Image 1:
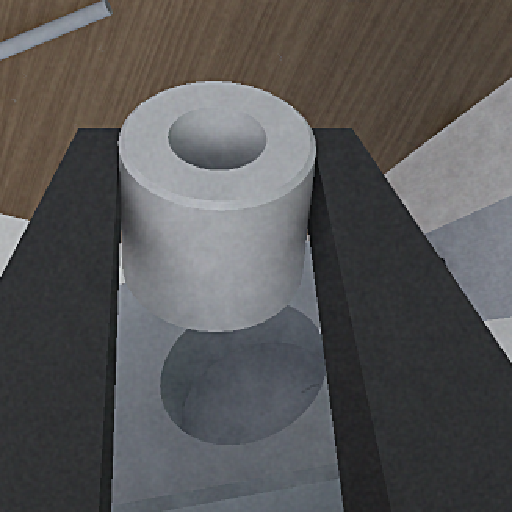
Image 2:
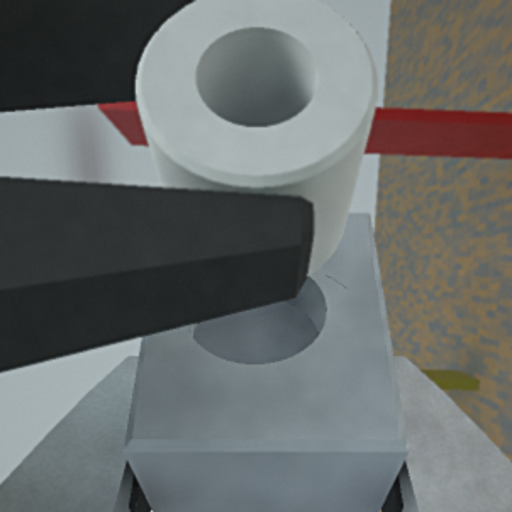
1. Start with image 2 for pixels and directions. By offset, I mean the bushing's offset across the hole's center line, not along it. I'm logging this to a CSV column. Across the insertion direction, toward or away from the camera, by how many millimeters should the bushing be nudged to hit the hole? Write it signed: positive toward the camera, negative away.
-1.9

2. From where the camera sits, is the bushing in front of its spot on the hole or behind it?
in front

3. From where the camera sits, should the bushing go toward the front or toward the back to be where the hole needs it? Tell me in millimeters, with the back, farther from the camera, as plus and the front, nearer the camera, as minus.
+1.9 mm

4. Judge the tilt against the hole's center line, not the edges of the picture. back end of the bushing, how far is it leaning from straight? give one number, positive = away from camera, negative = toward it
-18°

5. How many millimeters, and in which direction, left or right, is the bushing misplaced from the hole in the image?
0.9 mm, right

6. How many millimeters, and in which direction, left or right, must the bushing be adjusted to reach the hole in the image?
0.9 mm, left
